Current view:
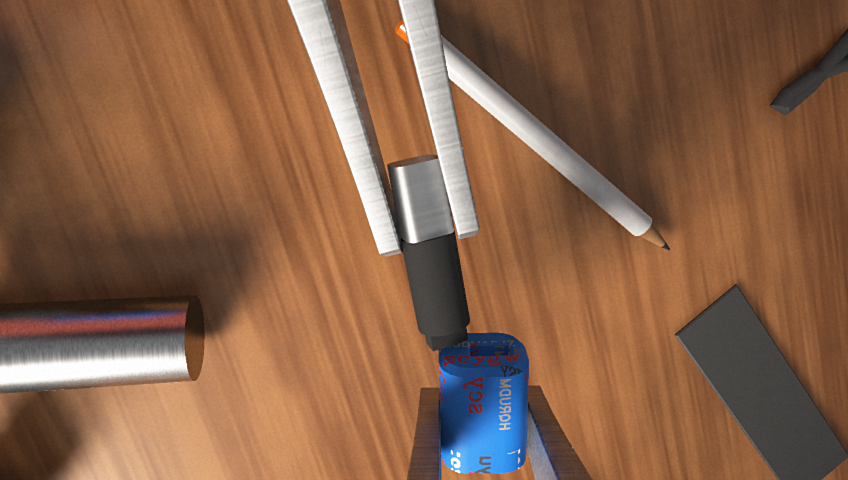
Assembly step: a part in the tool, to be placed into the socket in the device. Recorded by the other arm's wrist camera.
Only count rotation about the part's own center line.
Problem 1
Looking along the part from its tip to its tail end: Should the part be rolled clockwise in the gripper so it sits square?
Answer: no
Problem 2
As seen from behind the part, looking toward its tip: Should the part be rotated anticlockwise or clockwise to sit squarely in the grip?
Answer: clockwise
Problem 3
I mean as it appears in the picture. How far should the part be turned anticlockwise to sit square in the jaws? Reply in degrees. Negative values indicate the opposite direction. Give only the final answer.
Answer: -19
